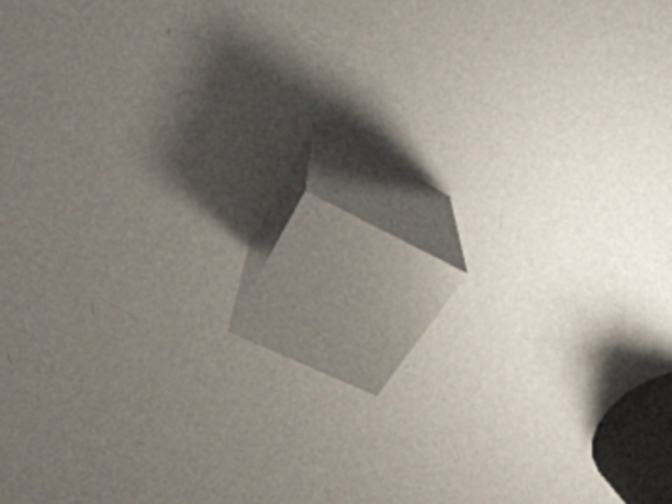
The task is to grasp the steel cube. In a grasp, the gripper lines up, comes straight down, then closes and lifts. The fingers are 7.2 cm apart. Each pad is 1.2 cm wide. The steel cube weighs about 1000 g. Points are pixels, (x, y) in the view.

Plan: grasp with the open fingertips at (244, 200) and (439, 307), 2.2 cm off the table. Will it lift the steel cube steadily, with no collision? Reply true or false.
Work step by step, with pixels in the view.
Way in: clear.
The fingers overlap it by 2.9 cm from their tips.
Width at the pads: 5.0 cm
Once gripped, the pads press on it head-on.
Weight: about 1000 g
Center of mass: (345, 259), 0.1 cm horizontally from the middle of where it's gripped
The pads can hold that.
Answer: true
